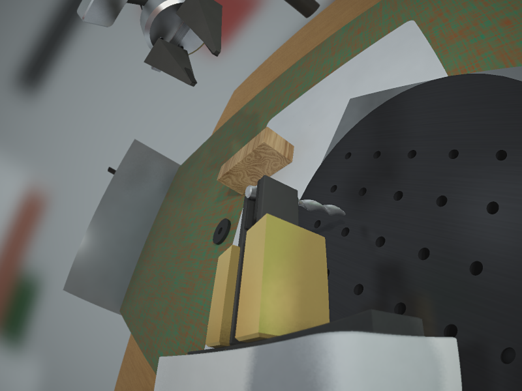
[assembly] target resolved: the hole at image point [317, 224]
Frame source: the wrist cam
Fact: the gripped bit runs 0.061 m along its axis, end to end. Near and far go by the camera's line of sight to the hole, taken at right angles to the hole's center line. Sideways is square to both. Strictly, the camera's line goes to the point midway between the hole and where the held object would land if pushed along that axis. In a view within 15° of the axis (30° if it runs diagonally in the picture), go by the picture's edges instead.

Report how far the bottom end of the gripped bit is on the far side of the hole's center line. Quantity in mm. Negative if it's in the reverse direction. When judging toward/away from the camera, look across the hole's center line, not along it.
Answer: -28
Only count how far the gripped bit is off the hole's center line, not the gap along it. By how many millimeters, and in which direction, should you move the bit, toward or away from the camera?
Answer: 28 mm away from the camera
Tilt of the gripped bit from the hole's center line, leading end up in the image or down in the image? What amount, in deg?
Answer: 16° up
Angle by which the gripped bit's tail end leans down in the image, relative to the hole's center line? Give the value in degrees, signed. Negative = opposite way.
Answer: 16
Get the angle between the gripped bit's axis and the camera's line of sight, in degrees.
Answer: 45
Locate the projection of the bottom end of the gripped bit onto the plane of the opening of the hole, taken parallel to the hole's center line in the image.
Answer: [353, 221]
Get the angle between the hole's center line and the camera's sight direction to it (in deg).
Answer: 51
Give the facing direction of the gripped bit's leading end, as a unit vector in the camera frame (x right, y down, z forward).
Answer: [0.87, 0.18, 0.47]
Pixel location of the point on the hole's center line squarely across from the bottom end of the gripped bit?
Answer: [305, 217]
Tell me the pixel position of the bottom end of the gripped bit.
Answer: [342, 212]
